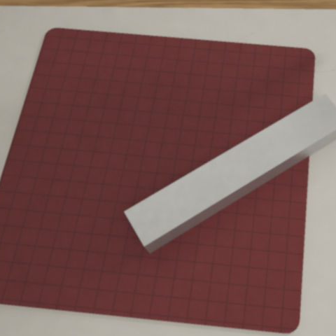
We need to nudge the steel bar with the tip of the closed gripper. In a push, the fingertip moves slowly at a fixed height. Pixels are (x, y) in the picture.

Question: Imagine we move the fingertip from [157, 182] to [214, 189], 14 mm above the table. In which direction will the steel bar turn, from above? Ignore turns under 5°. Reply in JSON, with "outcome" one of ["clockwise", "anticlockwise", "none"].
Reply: {"outcome": "anticlockwise"}
